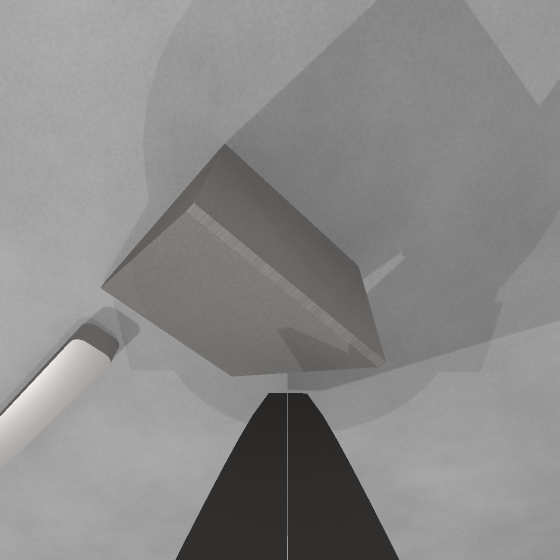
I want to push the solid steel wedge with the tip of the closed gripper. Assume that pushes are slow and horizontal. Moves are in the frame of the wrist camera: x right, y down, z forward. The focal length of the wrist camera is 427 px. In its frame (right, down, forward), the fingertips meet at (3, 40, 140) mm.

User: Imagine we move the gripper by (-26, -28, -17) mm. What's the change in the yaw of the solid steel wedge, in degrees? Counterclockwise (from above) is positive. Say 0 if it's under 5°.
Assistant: -35

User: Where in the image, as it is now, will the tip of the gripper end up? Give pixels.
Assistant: (198, 318)

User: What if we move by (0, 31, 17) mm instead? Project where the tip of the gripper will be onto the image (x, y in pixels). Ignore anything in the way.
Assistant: (286, 473)

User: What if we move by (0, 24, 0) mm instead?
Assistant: (287, 473)

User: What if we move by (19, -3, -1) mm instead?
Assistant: (346, 391)
